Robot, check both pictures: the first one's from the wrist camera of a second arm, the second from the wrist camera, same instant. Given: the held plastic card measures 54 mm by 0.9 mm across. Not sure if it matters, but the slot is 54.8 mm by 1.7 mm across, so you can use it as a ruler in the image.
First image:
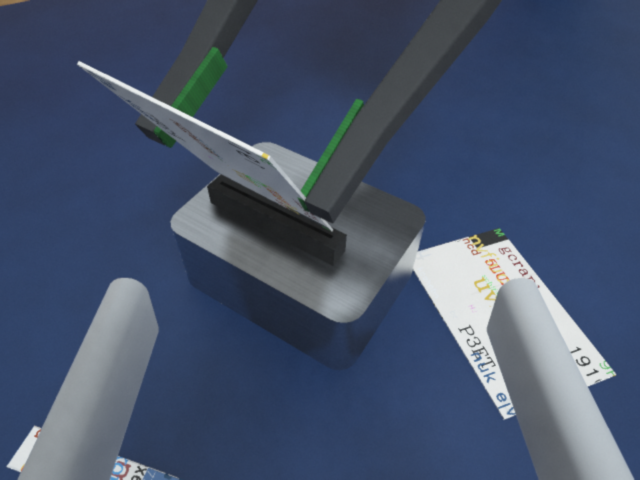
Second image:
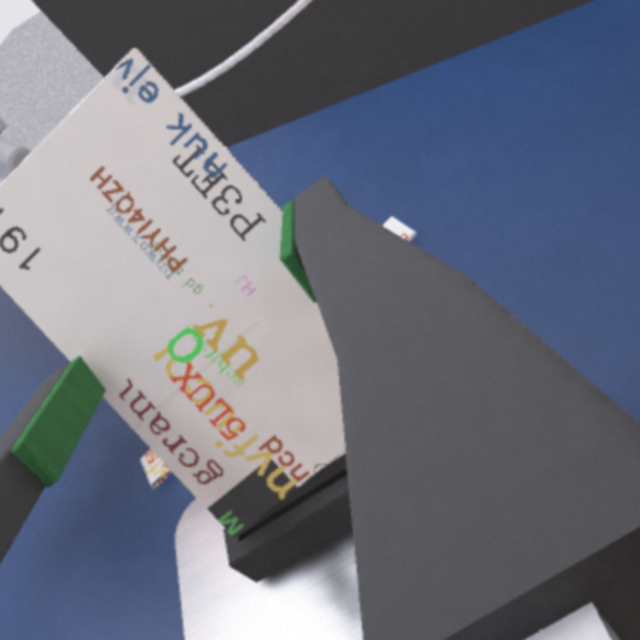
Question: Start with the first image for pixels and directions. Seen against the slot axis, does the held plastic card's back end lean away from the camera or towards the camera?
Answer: Towards
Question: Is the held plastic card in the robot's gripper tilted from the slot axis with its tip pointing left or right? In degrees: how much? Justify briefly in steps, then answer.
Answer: Tip at [272, 199]
50 mm back along its center line: [226, 158]
If it were straight, that would be at [263, 86]
The difference has a component of 41.5 px left
At about 3.32 px/mm, that's 41.5 / 3.32 = 12.5 mm
Its back end leans asin(12.5 / 50) = 14° that way, so its tip points right
So: 14° right
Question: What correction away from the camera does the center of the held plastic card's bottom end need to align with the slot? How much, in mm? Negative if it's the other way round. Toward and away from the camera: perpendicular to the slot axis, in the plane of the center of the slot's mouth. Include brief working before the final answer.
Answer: The first image: tip at [272, 199], slot at [273, 208]
The second image: tip at [329, 461], slot at [343, 473]
Let g be the gap along the axis, d the offset away from the first image's camera, and s the offset to the right in the first image
s ≈ -0.1 mm
In the first image it looks 3.5 mm out along the axis: 0.69 g + 0.72 d = 3.5
In the second image it looks 3.6 mm out along the axis: 0.65 g - 0.74 d - 0.18 s = 3.6
Solving: g = 5.3 mm, d = -0.2 mm
So: 0.2
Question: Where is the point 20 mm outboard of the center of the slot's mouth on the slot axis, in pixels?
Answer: [270, 170]
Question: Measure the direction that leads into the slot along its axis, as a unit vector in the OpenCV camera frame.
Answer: [-0.01, 0.64, 0.77]
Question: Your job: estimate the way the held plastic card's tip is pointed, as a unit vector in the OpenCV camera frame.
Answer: [0.19, 0.16, 0.97]
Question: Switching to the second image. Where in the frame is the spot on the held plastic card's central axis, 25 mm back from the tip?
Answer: [247, 371]
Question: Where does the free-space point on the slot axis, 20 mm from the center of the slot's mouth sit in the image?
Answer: [289, 428]
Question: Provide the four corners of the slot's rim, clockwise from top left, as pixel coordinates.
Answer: [240, 533], [450, 402], [454, 409], [241, 540]
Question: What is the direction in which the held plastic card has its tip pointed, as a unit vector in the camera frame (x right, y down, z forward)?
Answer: [0.67, 0.74, 0.05]
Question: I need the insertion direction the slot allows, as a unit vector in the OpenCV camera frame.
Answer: [0.55, 0.60, 0.58]
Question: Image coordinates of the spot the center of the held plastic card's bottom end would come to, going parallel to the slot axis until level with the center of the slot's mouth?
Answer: [342, 472]
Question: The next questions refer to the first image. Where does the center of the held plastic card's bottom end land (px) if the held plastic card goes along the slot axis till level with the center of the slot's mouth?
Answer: [273, 209]
